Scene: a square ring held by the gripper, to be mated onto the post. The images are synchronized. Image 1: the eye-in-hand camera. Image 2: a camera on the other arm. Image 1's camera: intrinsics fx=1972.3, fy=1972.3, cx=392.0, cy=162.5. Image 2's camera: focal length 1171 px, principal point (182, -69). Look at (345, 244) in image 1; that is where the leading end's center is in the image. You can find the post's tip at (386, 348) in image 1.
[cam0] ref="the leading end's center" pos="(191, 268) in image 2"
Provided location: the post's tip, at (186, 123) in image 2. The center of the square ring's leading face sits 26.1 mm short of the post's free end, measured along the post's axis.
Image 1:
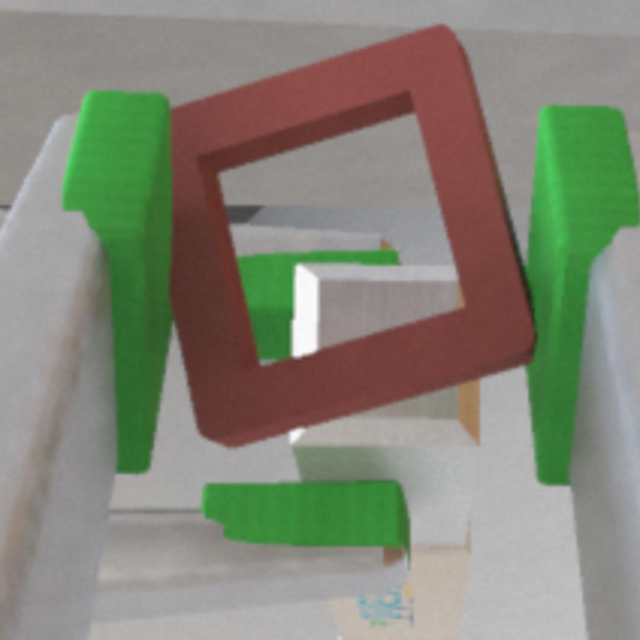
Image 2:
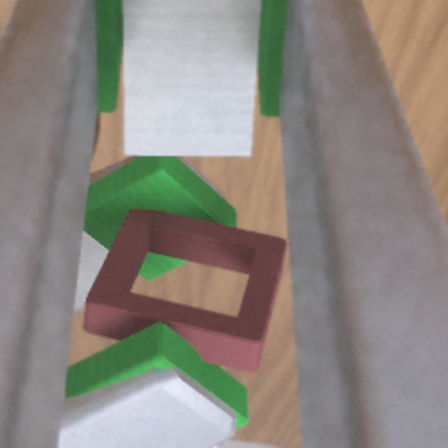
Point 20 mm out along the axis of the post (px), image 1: (382, 283)
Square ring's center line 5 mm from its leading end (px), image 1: (327, 229)
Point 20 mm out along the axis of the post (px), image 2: (184, 225)
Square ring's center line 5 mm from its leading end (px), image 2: (188, 295)
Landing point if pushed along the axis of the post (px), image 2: (196, 137)
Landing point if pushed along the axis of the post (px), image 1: (355, 334)

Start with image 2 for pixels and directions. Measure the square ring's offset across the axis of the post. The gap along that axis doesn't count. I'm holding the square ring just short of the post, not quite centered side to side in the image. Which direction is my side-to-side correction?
Leftward.

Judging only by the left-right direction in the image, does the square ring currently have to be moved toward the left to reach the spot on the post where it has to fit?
Yes

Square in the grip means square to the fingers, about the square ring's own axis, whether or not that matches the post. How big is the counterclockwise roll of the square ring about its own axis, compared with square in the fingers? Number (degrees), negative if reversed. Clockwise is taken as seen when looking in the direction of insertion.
15

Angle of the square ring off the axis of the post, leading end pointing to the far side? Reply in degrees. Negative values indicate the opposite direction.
13

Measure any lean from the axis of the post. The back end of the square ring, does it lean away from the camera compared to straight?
No

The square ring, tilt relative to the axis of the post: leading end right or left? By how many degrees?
4° right

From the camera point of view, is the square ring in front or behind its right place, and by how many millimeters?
In front, 2.7 mm

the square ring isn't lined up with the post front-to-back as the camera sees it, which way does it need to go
back, away from the camera

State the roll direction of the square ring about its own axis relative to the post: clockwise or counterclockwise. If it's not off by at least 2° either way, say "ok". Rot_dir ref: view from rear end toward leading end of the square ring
Counterclockwise

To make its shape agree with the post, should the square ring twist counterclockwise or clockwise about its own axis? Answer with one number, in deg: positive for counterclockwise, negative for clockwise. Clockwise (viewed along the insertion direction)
-14

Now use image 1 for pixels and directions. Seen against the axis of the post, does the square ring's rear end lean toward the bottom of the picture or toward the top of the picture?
Down

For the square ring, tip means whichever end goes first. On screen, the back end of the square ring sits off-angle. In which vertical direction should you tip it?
Up
